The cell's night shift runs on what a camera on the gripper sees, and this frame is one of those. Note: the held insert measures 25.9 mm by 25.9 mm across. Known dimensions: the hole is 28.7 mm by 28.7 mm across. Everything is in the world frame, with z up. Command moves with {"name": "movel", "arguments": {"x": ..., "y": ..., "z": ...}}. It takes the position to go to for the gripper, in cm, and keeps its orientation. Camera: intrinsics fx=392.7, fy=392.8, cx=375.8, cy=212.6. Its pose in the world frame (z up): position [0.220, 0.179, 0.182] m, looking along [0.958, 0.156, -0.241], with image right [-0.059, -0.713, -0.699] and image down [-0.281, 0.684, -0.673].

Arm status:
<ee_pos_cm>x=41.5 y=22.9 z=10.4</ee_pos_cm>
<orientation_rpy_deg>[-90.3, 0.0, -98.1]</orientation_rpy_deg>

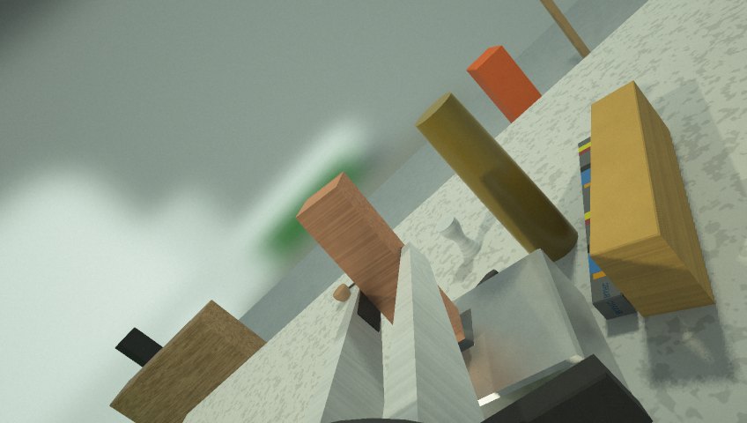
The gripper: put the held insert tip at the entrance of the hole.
{"name": "movel", "arguments": {"x": 42.0, "y": 22.8, "z": 9.5}}
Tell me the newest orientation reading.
[-90.3, 0.0, -98.1]
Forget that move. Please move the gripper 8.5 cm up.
{"name": "movel", "arguments": {"x": 41.5, "y": 22.9, "z": 18.9}}
